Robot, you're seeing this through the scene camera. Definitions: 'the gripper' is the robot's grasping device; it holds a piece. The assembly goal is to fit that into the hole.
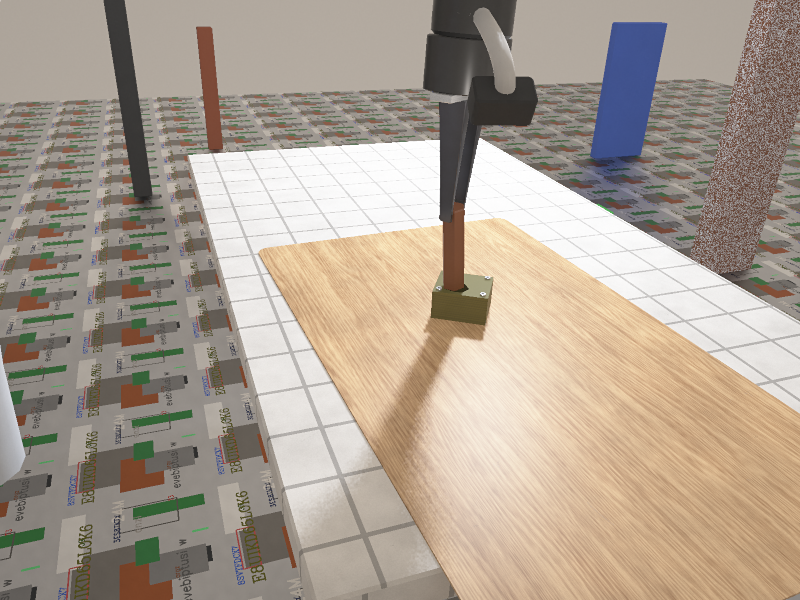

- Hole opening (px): (457, 287)
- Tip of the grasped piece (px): (453, 285)
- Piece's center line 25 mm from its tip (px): (453, 263)
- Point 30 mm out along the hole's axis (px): (459, 258)
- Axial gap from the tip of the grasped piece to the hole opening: 1.4 mm
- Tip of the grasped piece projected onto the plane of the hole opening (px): (453, 287)
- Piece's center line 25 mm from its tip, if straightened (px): (455, 261)

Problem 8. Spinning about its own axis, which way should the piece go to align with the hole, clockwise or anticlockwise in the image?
It should go anticlockwise.

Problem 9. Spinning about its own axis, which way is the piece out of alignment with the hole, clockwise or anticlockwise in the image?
It's out clockwise.

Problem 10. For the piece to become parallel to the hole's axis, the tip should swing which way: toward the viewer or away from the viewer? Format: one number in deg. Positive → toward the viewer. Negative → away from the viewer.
7

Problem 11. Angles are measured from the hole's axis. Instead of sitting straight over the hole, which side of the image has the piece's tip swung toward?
Right

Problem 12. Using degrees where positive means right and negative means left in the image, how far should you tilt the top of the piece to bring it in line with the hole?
4°

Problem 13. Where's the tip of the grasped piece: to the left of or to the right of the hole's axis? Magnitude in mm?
4.0 mm left

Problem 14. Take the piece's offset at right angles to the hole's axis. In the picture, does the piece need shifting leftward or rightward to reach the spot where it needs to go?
It needs shifting rightward.
